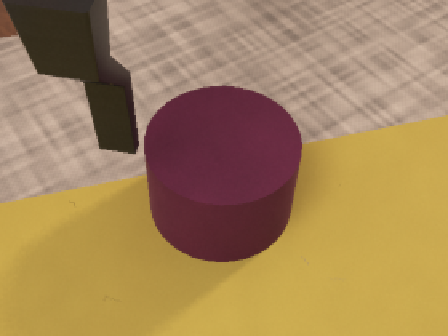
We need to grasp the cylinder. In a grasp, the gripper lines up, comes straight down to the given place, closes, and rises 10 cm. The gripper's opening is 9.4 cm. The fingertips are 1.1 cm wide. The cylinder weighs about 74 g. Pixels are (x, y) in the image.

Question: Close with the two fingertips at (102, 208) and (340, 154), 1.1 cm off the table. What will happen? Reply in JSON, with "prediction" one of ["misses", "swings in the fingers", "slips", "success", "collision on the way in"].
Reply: {"prediction": "success"}
